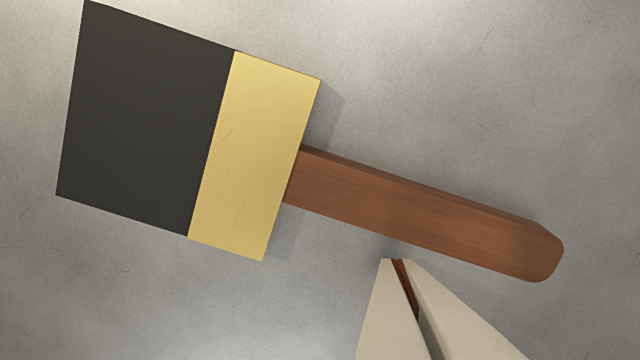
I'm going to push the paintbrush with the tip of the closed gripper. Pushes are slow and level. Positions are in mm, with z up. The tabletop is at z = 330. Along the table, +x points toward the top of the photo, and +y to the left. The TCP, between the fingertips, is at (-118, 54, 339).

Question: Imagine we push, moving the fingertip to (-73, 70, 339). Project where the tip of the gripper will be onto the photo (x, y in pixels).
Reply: (352, 152)

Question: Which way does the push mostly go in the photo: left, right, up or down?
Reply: up

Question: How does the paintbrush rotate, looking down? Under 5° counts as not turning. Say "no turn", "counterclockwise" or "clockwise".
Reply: counterclockwise
